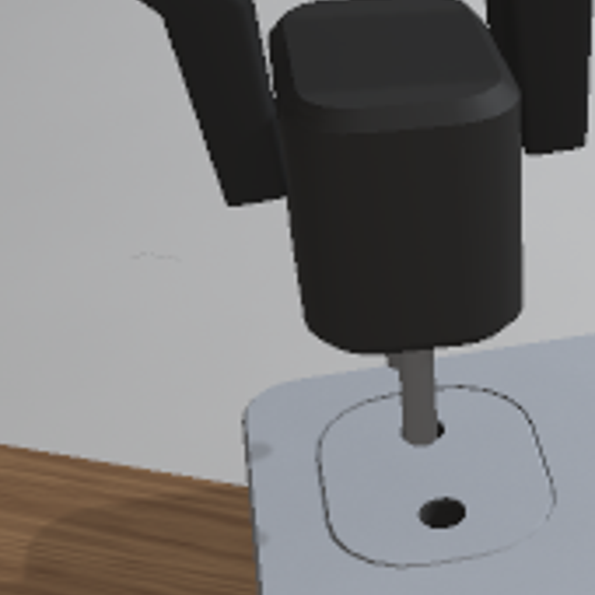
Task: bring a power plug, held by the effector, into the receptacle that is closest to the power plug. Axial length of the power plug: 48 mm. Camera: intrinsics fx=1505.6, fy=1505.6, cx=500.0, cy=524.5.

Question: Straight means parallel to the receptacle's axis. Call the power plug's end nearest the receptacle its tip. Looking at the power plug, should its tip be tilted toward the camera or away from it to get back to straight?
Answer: away
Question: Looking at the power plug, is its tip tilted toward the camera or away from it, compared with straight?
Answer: toward
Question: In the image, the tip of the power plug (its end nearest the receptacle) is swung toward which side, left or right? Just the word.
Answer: left
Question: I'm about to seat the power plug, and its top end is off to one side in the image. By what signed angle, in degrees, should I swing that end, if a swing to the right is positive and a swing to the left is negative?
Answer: -2°
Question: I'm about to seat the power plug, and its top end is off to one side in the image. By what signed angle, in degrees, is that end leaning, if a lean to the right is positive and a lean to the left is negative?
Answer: 2°
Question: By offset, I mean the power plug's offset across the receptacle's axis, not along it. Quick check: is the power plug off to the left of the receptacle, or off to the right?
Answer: It's off to the left.
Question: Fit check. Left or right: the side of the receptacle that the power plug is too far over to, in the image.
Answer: Left
